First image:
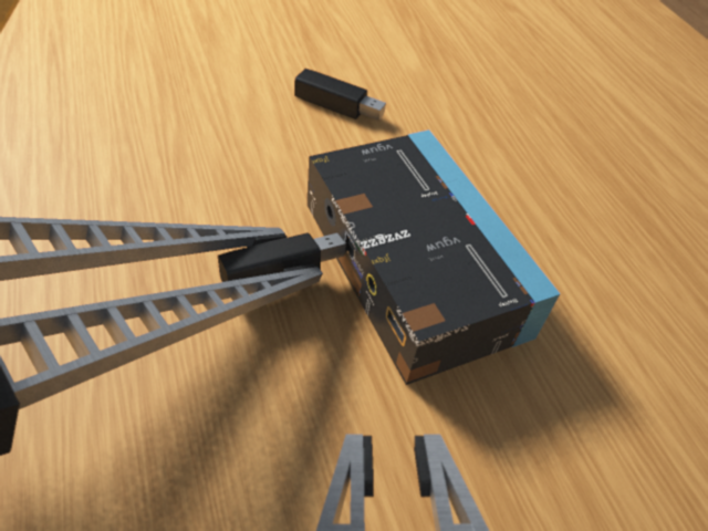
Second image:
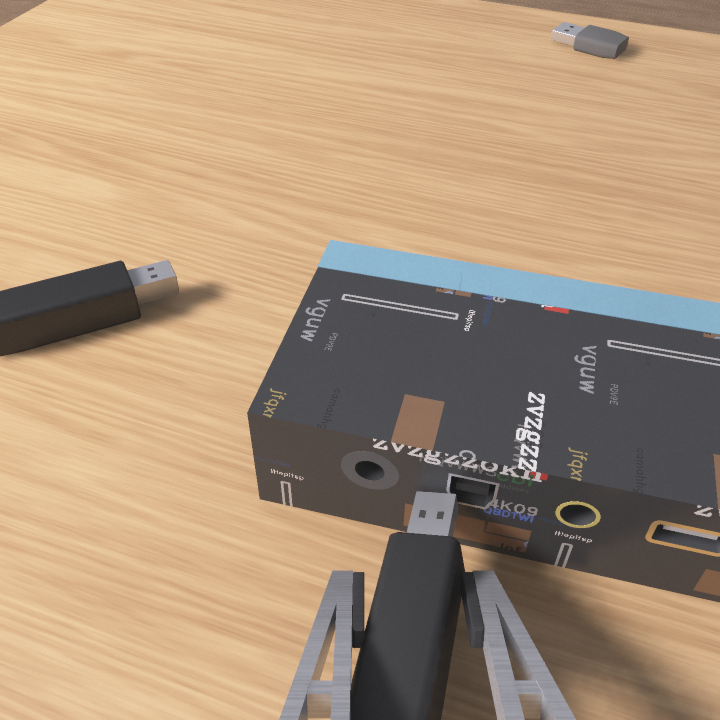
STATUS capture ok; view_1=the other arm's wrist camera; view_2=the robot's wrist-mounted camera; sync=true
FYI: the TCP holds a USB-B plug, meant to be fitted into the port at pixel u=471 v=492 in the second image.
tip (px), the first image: (341, 245)
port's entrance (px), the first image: (349, 246)
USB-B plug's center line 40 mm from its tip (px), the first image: (247, 269)
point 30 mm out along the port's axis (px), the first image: (278, 266)
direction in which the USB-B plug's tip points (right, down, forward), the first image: [0.90, -0.24, 0.36]
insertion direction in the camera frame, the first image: [0.91, -0.26, 0.33]
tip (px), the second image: (438, 503)
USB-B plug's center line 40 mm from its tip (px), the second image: (398, 694)
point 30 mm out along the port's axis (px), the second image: (444, 633)
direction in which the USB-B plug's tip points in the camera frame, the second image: [0.24, -0.66, 0.72]
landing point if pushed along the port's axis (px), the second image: (439, 501)
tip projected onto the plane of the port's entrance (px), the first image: (342, 245)
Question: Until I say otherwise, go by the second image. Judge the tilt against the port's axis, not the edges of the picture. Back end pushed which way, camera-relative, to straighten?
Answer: Away from the camera.
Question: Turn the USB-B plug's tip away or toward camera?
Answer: toward
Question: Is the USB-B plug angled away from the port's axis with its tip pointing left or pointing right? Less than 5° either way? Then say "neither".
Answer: neither
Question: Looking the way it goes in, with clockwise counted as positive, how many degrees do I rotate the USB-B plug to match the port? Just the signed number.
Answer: +12
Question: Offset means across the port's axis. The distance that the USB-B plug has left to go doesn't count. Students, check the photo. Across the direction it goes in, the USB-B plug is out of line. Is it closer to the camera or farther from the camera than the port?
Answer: Farther
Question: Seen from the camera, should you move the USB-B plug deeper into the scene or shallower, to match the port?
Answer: Shallower
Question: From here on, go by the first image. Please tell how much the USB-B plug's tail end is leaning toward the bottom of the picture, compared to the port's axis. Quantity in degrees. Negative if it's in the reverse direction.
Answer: -1
